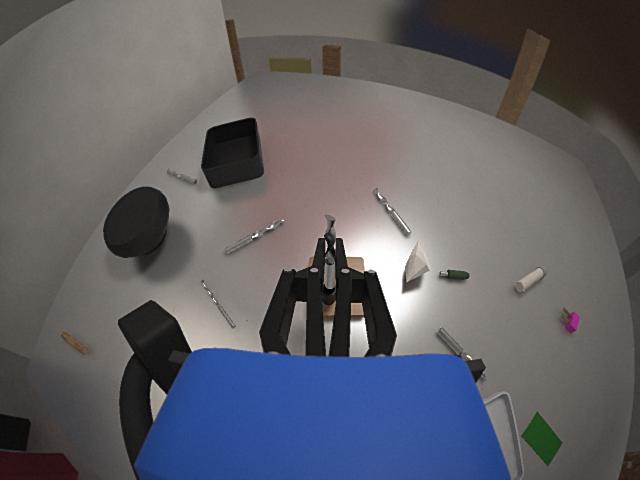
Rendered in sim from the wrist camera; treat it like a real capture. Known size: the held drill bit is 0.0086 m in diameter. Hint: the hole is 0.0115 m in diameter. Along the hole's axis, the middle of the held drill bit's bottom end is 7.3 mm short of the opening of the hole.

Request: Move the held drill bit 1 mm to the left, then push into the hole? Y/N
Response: No. Tilt the held drill bit's rear end 11 deg toward the viewer, pivoting on its leading end. Then make that move, and slide it straight in.
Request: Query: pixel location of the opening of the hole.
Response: [328, 289]
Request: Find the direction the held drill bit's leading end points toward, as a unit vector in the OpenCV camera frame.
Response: [0.03, 0.68, 0.73]
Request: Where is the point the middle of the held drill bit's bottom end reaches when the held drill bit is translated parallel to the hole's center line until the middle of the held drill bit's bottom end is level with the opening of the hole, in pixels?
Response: [329, 288]
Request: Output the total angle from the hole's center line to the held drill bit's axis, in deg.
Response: 11
